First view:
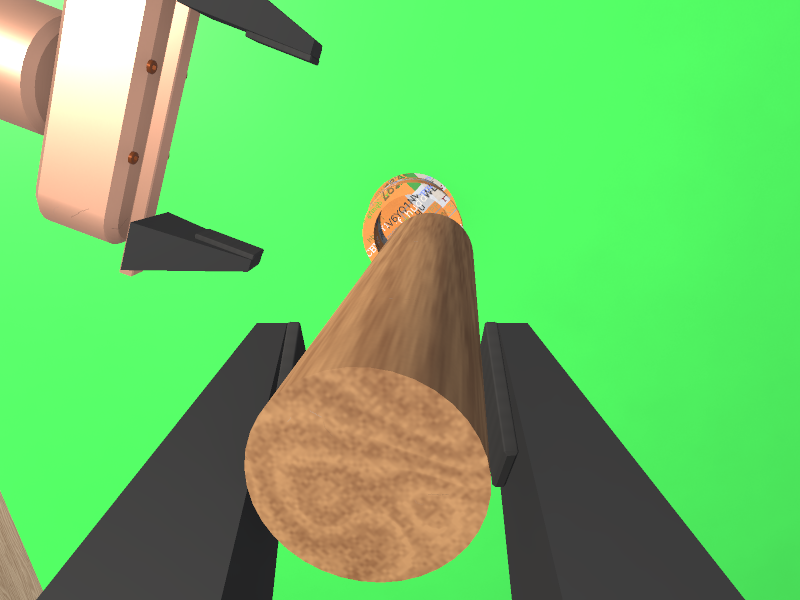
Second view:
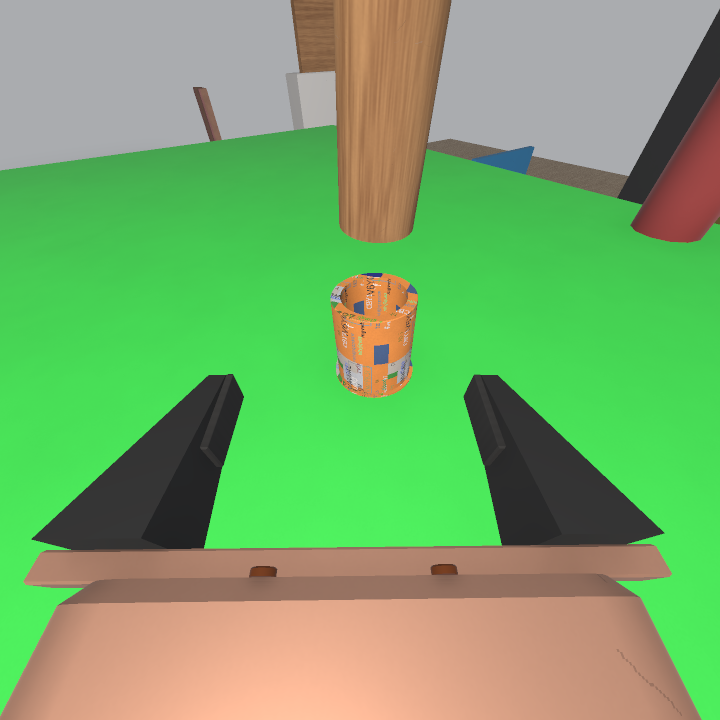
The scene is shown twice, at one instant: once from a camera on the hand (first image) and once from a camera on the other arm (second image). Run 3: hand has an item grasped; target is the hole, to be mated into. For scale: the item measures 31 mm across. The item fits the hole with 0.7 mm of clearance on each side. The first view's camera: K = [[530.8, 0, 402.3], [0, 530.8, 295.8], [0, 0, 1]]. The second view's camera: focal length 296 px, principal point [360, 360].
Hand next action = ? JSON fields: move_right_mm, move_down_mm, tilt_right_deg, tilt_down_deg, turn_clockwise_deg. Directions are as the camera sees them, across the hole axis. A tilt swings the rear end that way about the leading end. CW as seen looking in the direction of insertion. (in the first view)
{"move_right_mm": -6.0, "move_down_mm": -3.5, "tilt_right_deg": 5, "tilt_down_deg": -2, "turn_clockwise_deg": 0}

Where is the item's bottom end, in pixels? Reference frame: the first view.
[429, 256]

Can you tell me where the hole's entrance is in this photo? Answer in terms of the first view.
[412, 234]

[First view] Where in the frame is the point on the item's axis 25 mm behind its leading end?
[424, 273]

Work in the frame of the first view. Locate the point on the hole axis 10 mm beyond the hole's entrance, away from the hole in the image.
[413, 237]

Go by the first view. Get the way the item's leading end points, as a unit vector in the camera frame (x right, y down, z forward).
[0.11, -0.29, 0.95]

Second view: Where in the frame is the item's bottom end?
[376, 224]

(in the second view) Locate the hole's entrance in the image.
[373, 294]

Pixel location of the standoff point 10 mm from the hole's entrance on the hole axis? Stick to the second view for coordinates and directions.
[374, 276]

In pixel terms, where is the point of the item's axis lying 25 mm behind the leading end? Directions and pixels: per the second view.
[381, 154]

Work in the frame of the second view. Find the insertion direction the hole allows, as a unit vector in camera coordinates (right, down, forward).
[0.03, 0.70, 0.72]

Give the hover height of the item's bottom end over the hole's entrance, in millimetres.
30.3

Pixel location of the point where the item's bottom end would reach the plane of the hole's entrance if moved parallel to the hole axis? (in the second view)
[375, 286]

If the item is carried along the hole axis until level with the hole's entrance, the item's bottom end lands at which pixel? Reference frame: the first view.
[427, 242]

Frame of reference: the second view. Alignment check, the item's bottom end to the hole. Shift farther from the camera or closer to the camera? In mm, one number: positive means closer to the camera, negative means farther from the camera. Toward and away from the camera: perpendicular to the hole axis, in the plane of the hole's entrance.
+6.9
